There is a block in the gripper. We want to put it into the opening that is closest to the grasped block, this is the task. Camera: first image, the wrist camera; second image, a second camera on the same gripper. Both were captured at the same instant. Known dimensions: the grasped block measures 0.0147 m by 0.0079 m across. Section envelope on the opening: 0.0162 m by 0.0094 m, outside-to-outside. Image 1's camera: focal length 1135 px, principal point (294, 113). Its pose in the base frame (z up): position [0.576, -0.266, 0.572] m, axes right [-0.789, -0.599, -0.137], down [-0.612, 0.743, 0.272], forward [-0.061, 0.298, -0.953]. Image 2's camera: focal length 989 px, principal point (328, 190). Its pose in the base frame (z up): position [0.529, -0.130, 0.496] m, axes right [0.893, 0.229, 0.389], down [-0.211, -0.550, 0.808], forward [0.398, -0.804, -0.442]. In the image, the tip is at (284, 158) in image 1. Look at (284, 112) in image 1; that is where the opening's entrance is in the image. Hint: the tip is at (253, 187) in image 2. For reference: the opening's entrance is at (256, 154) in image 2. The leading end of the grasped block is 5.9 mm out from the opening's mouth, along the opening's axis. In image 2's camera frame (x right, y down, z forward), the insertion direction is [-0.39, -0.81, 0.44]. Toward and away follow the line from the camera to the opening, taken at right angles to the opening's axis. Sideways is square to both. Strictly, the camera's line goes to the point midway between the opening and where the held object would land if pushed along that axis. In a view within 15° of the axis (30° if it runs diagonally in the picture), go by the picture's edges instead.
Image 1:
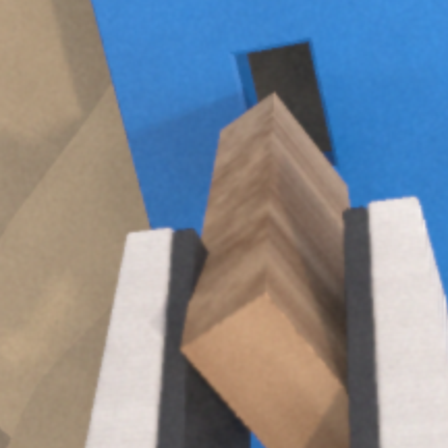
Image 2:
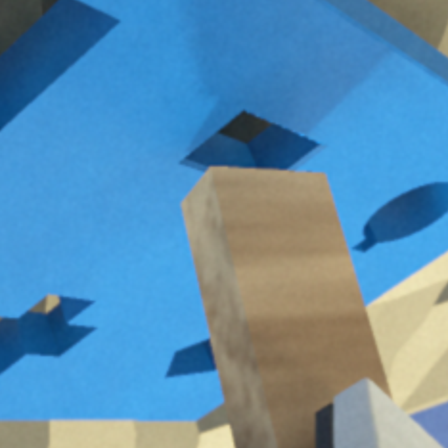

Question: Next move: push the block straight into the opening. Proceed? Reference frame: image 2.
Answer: No. Swing the block's back end 8° right, pivoting on its tip. Roll it 24° clockwise, as seen from its back end. Move the block 1.8 mm right and 3.7 mm farther from the camera. Then slide it straight in.

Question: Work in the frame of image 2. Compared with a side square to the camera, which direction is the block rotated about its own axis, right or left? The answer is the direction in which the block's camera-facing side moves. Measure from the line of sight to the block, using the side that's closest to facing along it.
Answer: Right

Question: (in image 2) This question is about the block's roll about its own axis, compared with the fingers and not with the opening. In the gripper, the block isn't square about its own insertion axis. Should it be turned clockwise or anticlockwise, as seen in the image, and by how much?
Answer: clockwise, 26°

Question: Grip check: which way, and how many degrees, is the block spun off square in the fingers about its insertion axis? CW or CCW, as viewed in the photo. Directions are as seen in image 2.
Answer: CCW 26°
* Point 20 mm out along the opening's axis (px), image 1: (257, 162)
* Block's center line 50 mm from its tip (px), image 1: (282, 372)
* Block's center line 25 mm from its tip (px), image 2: (308, 399)
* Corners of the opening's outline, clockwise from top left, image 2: (183, 161), (243, 113), (322, 147), (266, 189)
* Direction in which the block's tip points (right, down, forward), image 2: [-0.26, -0.86, 0.43]
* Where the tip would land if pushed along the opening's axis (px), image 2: (235, 145)
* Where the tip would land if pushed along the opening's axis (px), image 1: (291, 143)
